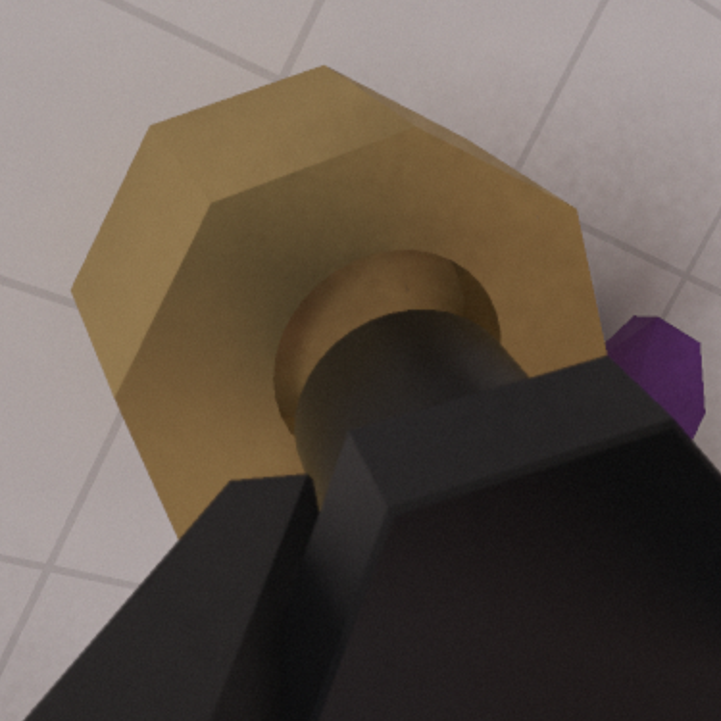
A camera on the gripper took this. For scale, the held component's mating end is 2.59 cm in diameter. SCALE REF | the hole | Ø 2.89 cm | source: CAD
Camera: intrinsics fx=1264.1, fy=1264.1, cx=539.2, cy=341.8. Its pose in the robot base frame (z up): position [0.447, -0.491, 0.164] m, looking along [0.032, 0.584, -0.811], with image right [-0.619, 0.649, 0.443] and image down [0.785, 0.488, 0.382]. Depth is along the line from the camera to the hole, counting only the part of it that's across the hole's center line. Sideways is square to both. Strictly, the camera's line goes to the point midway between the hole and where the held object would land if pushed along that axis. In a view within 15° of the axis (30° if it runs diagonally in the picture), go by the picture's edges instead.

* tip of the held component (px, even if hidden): [406, 410]
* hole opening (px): [391, 364]
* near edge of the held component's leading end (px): [349, 343]
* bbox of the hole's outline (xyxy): [273, 251, 500, 470]
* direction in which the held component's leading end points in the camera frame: [-0.35, -0.37, 0.86]
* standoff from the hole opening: 0.011 m
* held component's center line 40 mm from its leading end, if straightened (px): [570, 607]
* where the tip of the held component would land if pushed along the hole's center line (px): [373, 371]
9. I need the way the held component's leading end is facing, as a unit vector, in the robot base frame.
[-0.04, 0.09, -0.99]
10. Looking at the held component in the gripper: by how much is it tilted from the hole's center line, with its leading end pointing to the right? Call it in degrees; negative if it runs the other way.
3.8
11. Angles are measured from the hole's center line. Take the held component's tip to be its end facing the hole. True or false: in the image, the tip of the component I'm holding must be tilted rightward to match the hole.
False
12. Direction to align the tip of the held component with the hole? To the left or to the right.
right
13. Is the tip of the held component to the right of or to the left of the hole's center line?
left
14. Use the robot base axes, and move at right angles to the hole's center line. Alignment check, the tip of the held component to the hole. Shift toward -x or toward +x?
-x
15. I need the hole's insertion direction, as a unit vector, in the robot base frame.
[0.00, 0.00, -1.00]
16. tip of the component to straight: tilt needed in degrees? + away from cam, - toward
-4.7°
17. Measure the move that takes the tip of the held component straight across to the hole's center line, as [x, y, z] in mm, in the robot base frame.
[-2.0, 1.5, 0.0]
